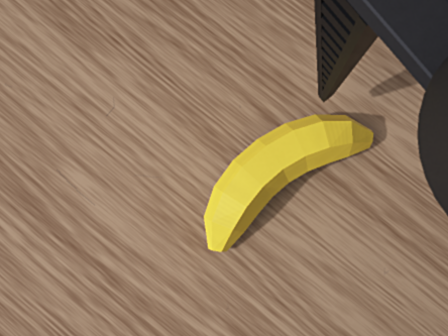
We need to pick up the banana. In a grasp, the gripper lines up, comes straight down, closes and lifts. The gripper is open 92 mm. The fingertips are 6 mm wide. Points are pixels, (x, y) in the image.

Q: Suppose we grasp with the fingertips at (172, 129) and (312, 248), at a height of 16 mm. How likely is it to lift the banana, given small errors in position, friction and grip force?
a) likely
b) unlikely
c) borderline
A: c
